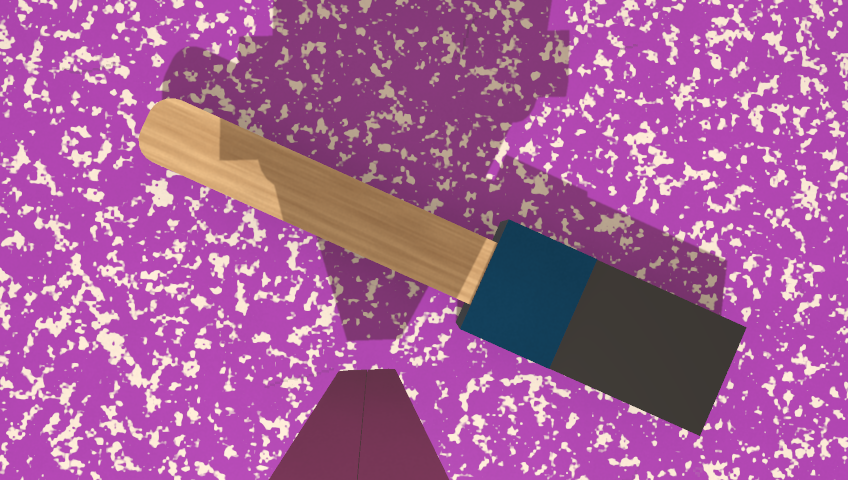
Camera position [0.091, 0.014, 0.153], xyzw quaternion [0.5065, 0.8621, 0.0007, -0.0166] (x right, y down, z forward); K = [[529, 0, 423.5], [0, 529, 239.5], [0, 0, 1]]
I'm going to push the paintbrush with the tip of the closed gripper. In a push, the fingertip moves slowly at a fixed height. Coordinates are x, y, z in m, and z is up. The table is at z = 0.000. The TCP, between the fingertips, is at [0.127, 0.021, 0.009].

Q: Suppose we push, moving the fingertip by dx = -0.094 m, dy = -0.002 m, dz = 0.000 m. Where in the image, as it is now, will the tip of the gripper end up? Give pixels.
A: [528, 71]

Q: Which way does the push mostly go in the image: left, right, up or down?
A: up

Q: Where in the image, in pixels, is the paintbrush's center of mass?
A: [470, 268]

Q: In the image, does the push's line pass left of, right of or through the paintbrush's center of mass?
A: Left of it

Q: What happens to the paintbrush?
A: It slides, and turns clockwise by about 45° (seen from above).

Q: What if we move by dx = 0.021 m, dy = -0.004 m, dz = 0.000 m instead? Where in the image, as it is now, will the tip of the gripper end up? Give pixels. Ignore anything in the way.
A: [316, 439]
